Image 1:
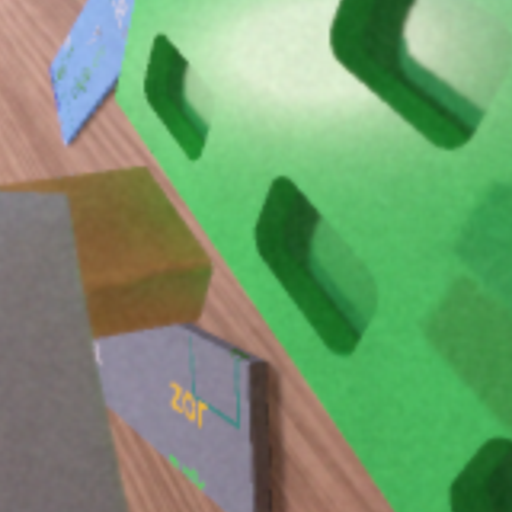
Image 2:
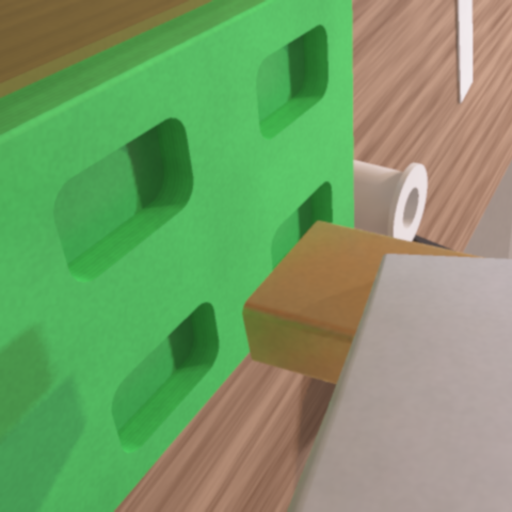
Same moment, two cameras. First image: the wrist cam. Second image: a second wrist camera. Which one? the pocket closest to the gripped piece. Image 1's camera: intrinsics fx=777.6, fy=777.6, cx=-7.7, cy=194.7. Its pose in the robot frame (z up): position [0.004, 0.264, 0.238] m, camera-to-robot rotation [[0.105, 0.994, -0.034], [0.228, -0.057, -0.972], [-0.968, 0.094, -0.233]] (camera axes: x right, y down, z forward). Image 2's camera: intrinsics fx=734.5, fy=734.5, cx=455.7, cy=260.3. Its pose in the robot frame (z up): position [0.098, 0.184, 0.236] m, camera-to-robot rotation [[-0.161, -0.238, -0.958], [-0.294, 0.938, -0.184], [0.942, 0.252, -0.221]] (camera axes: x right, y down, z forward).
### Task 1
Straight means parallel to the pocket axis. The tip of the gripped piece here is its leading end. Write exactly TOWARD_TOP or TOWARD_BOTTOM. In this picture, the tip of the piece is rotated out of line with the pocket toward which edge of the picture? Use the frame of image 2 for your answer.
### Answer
TOWARD_BOTTOM

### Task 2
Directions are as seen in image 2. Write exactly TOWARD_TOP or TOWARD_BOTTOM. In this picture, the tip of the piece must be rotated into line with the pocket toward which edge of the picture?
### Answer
TOWARD_TOP

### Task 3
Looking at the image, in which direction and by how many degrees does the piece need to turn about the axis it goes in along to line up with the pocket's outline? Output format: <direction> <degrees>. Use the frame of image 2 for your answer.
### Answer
clockwise 2

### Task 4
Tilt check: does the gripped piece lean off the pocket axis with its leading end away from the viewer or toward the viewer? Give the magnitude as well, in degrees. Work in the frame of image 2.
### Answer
Away, 2°

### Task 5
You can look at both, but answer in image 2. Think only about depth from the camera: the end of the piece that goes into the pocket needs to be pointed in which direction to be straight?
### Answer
Toward the camera

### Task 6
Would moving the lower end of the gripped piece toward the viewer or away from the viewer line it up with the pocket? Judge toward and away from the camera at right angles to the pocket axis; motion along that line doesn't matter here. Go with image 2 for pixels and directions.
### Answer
Toward

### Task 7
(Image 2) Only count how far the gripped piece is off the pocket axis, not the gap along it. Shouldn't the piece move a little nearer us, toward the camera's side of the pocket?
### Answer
Yes
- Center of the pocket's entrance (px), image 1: [309, 262]
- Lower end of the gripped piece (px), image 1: [169, 239]
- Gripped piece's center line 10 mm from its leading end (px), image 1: [92, 251]
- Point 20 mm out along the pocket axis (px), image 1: [175, 280]
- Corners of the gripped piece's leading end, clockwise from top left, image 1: [142, 160], [214, 264], [198, 326], [133, 219]
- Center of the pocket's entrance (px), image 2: [132, 196]
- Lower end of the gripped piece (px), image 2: [288, 287]
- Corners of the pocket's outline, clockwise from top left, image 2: [46, 193], [182, 108], [196, 198], [76, 294]
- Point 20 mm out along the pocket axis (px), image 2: [266, 233]
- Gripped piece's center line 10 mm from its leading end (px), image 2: [357, 304]
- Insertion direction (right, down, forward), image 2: [-0.94, -0.25, 0.22]
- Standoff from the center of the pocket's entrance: 0.0228 m
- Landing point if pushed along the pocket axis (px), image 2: [141, 244]
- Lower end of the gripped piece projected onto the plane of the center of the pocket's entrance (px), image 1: [329, 220]

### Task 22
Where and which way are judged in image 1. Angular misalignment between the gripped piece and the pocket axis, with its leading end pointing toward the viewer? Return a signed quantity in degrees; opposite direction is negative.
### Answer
2

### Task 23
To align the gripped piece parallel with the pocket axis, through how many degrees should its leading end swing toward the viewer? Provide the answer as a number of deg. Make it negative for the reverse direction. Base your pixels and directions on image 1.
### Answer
-2
